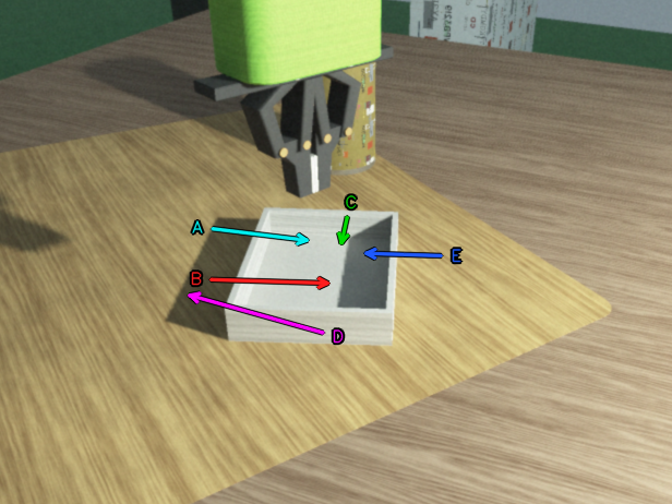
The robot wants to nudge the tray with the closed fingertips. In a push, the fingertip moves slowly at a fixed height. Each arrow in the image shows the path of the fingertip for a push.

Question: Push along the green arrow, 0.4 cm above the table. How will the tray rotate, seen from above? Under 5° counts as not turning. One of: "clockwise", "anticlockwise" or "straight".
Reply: straight
